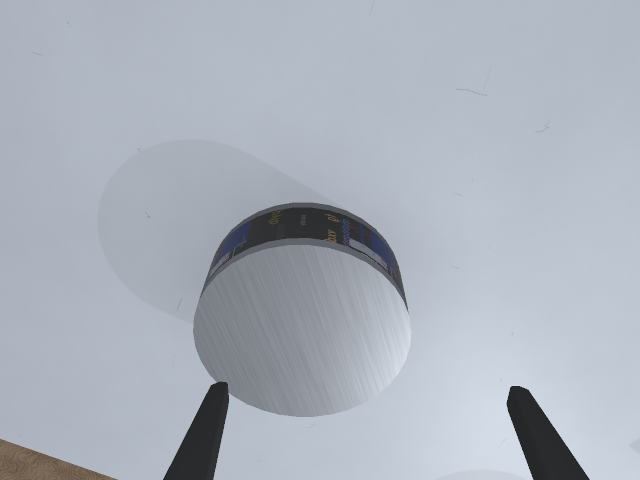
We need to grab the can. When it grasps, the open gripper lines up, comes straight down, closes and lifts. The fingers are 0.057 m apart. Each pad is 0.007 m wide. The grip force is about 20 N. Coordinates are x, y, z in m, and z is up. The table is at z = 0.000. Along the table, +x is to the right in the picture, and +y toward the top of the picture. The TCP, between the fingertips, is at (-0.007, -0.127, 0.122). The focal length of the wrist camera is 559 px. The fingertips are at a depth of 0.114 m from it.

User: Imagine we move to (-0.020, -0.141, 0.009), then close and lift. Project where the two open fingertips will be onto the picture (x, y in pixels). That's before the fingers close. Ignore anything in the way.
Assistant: (243, 210) and (388, 212)

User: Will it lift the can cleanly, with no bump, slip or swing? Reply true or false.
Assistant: false
